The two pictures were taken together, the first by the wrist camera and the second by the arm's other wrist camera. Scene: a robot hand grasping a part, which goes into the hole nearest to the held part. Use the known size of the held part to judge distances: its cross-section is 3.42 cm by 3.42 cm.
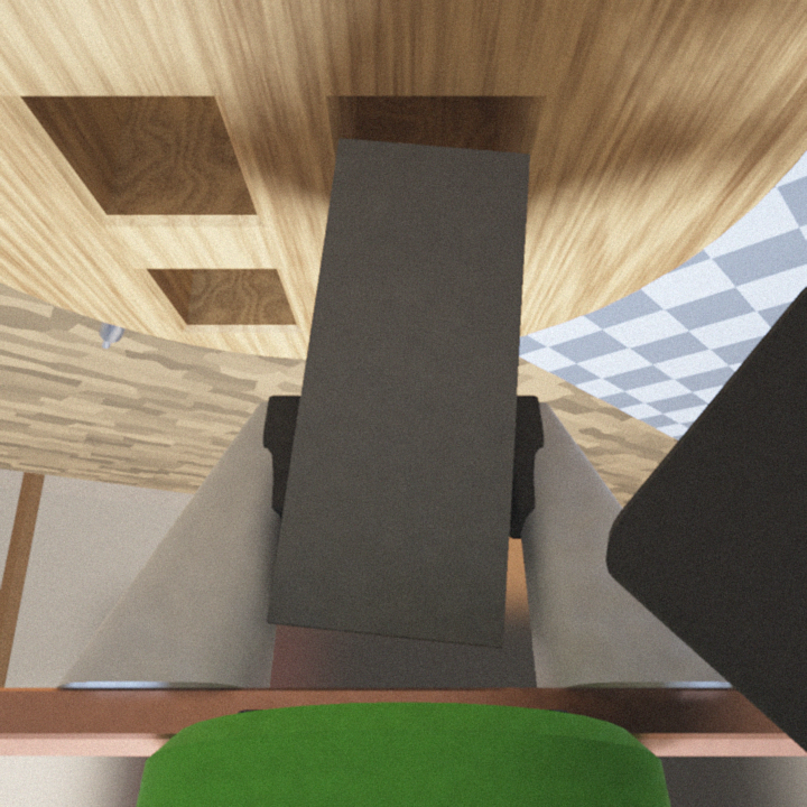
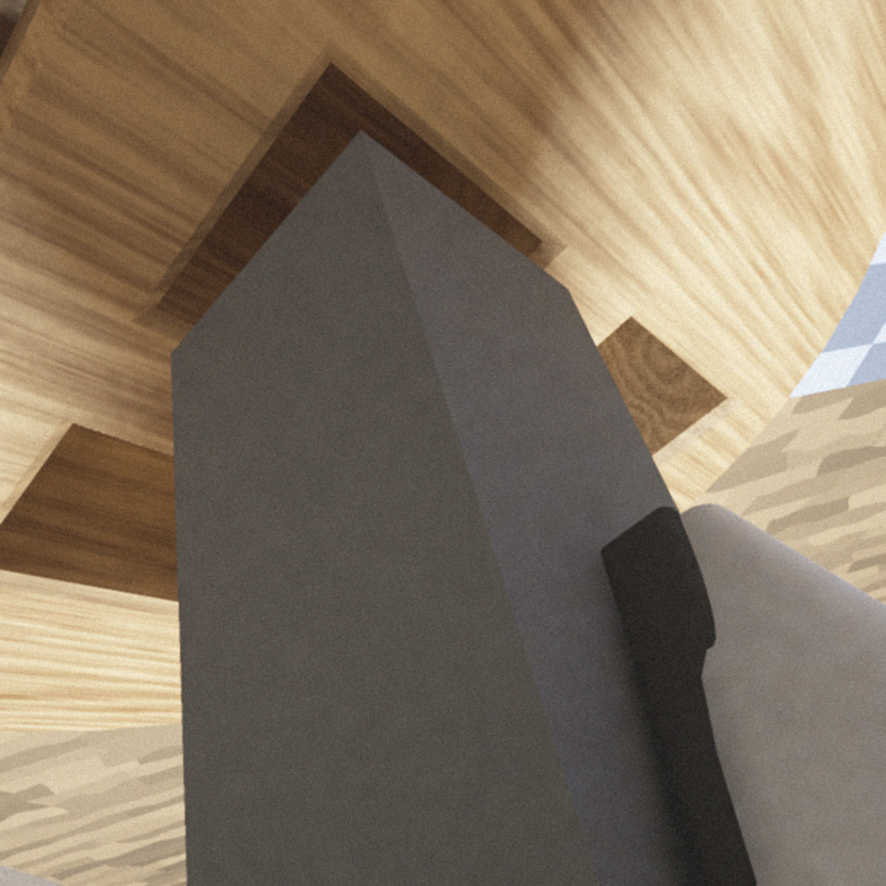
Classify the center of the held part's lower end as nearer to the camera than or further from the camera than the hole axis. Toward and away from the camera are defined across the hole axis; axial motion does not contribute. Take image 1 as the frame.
Further
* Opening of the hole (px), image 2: (360, 281)
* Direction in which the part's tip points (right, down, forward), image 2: [-0.24, -0.80, 0.55]
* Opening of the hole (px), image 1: (431, 170)
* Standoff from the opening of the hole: 6 mm

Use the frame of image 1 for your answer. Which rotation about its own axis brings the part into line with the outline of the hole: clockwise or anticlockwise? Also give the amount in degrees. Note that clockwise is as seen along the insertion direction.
0 degrees
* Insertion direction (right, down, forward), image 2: [-0.26, -0.72, 0.64]
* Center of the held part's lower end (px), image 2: (377, 318)
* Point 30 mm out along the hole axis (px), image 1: (434, 300)
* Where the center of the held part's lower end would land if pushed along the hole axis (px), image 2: (367, 287)
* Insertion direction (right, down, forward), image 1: [0.00, -0.94, 0.33]

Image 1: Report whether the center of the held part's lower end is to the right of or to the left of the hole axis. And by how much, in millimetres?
0 mm

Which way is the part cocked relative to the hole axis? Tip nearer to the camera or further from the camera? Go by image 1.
Nearer

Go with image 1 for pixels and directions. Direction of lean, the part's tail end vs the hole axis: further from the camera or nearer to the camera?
Further
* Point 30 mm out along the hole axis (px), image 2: (418, 458)

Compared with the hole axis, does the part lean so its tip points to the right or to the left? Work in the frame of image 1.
Right
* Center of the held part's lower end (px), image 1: (430, 200)
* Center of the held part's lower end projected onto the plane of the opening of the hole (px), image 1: (430, 174)
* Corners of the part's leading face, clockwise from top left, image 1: (339, 136), (530, 152), (501, 249), (354, 236)
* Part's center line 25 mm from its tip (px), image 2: (423, 491)
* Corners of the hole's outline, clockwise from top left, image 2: (333, 69), (548, 249), (378, 418), (154, 317)

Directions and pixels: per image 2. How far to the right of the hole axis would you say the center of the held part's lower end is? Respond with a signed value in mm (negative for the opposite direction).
+1

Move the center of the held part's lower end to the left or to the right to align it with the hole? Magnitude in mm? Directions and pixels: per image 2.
1 mm left
